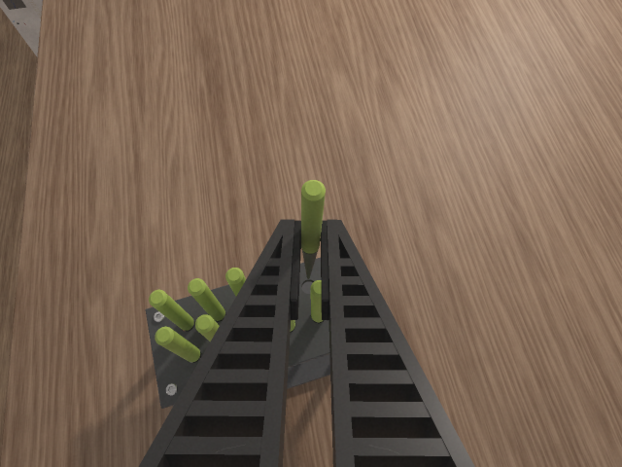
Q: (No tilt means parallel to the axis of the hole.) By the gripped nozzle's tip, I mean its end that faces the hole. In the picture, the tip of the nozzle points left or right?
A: left
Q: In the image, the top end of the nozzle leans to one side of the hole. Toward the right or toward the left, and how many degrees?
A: Toward the right, 2°
